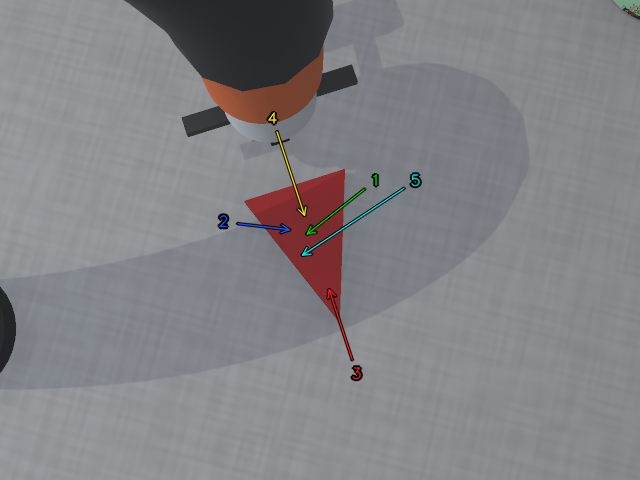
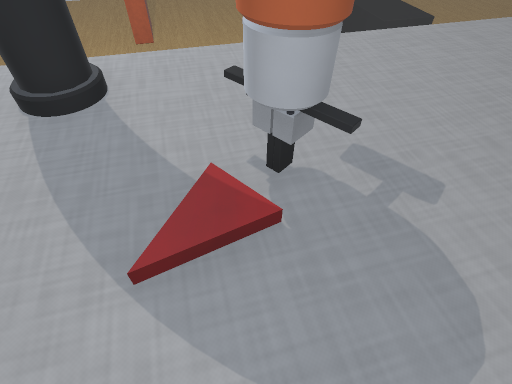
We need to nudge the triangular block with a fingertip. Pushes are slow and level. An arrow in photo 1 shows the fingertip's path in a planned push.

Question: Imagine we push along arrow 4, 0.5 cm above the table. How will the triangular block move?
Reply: It slides along with almost no turn.
